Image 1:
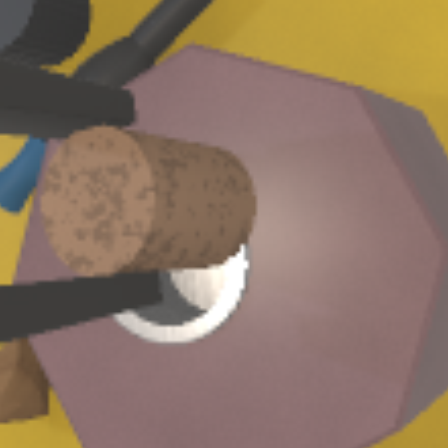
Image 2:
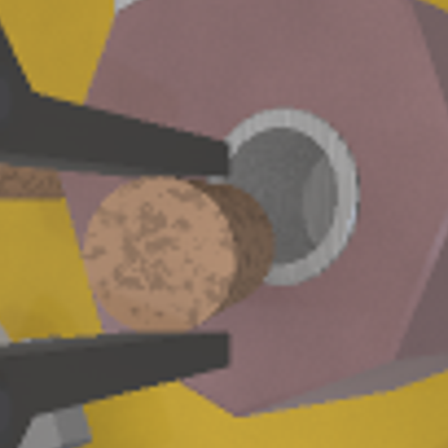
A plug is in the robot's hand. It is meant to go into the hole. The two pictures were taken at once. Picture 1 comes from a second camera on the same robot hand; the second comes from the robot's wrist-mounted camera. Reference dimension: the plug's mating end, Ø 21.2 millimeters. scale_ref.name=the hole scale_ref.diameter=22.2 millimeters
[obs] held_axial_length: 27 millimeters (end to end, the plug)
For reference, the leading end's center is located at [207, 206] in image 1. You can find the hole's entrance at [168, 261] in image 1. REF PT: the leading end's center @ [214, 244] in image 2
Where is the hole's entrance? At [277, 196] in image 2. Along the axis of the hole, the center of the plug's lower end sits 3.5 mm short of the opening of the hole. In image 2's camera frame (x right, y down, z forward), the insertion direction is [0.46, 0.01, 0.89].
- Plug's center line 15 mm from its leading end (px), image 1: [147, 203]
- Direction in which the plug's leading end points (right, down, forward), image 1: [0.57, 0.04, 0.82]
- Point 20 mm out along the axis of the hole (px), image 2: [206, 189]
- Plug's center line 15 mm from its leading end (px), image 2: [184, 250]
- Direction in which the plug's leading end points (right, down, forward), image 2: [0.18, -0.07, 0.98]
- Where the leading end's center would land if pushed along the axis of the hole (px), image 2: [226, 244]
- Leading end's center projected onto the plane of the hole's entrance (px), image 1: [214, 206]
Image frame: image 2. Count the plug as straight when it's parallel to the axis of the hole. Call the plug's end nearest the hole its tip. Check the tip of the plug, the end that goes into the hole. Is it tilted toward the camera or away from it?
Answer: Away from it
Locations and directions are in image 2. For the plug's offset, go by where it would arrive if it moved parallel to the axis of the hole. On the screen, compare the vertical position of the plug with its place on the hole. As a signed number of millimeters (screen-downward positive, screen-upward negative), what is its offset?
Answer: +8.4 mm
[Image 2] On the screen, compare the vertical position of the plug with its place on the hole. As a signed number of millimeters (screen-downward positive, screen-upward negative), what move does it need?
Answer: -8.4 mm
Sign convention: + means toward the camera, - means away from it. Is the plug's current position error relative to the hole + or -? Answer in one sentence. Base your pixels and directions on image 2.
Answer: The error is -.
